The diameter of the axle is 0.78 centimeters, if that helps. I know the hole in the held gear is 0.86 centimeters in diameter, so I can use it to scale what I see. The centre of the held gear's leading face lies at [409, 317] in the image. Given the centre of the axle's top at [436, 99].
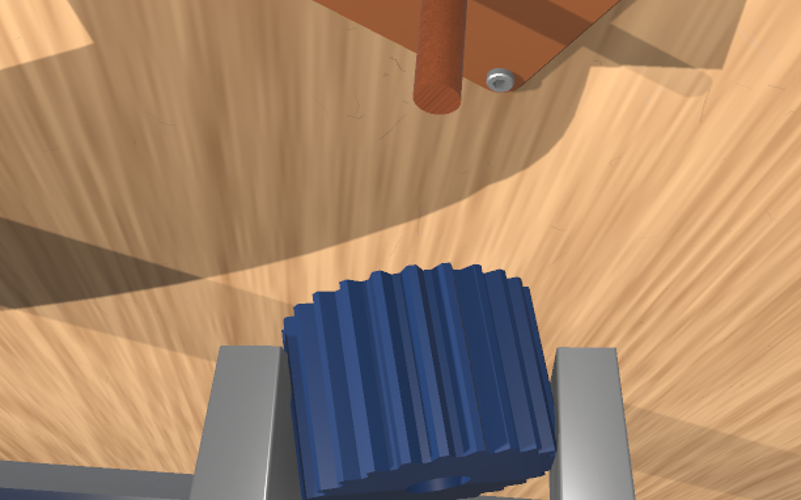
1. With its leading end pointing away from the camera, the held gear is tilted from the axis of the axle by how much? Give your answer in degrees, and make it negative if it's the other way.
-2
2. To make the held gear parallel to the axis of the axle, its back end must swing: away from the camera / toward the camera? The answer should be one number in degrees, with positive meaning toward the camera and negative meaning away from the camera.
2
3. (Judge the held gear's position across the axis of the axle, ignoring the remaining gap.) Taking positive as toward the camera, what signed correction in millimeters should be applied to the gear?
-6.6 mm
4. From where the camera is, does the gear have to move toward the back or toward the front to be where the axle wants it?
back
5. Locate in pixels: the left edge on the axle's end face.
[412, 96]
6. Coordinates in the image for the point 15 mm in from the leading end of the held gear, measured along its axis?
[427, 422]
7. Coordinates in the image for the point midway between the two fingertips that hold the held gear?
[426, 372]
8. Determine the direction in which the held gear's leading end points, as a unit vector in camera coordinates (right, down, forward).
[-0.20, -0.93, 0.29]
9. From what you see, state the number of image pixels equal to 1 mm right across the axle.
6.2
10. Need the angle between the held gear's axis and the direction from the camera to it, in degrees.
69
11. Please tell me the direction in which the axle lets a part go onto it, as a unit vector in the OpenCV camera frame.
[0.02, -0.93, 0.37]
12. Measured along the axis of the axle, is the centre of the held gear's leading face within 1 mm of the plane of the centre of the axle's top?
No
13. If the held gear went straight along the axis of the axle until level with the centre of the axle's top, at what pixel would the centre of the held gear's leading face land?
[430, 71]
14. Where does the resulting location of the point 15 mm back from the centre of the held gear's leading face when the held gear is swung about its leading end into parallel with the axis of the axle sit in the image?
[401, 422]
